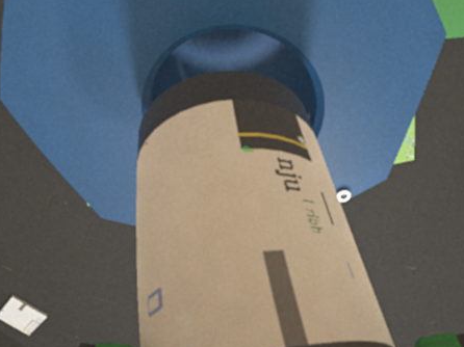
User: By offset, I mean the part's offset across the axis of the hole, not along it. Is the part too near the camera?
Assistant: No

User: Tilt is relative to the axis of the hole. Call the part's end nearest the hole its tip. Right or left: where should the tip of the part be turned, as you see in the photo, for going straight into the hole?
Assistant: right

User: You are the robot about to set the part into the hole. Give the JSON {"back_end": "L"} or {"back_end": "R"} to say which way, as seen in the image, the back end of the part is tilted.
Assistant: {"back_end": "R"}

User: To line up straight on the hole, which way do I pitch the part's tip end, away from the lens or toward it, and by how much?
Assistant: Away from the lens, 13.2°

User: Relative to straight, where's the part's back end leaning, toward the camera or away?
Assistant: It's leaning away from the camera.

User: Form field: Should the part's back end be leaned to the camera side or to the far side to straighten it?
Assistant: The back end should be leaned 13.2° to the camera side.

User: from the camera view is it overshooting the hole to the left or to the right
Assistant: to the left
